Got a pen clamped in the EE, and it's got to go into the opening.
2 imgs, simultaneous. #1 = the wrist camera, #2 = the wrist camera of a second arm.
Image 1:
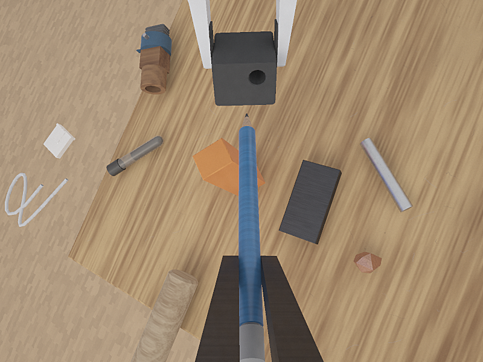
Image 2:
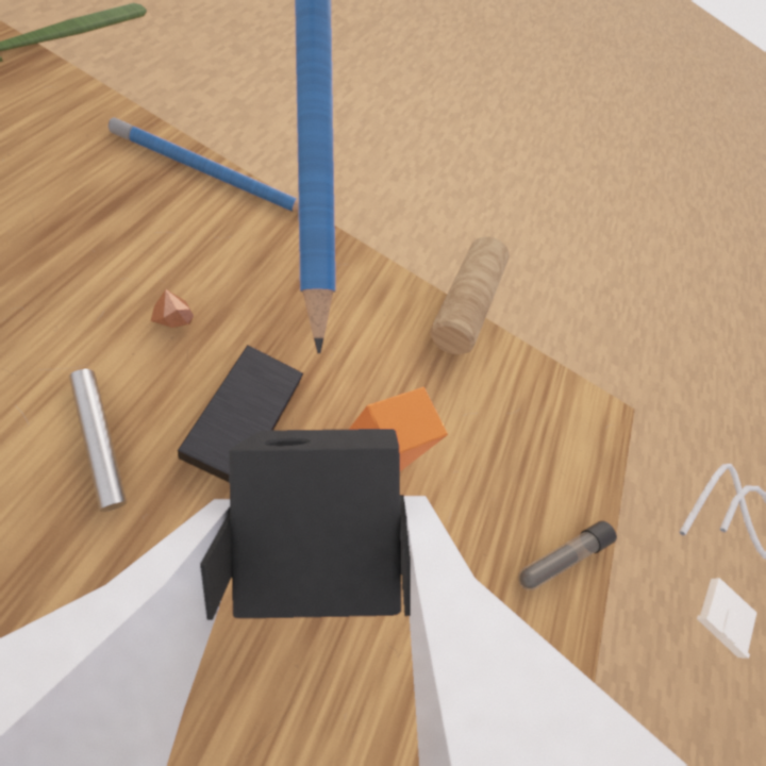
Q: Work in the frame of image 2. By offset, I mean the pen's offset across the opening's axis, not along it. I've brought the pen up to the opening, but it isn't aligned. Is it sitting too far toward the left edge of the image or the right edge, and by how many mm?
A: The right edge, 8 mm
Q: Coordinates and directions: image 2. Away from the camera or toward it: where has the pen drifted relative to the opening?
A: Away from it
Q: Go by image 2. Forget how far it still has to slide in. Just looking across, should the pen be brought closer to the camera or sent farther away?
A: closer
